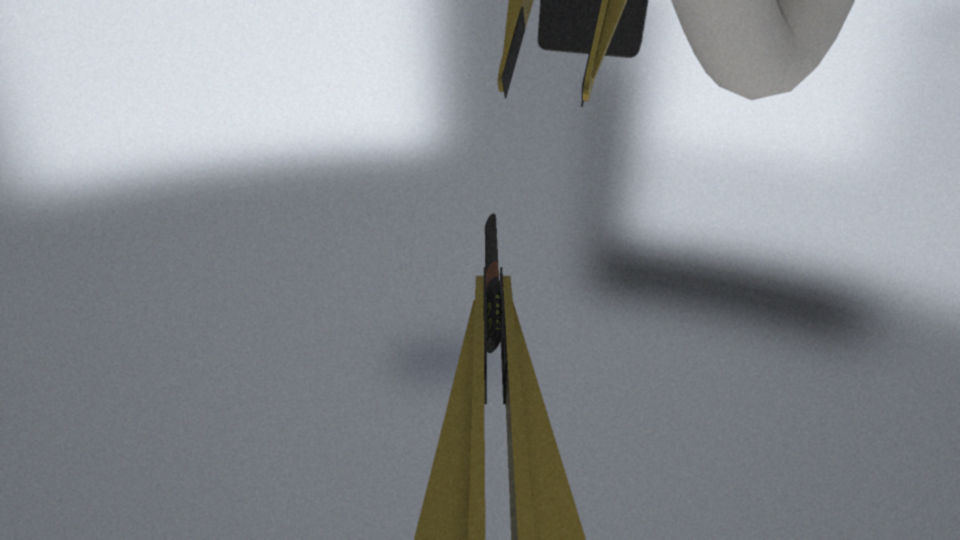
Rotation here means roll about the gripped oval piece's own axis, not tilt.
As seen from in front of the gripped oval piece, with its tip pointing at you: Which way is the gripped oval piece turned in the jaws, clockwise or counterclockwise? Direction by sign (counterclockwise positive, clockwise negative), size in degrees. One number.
+17.5
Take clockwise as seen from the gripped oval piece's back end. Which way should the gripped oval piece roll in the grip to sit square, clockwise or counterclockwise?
counterclockwise
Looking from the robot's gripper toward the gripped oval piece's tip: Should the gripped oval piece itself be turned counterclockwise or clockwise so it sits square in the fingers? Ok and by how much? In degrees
counterclockwise, 17.5 degrees
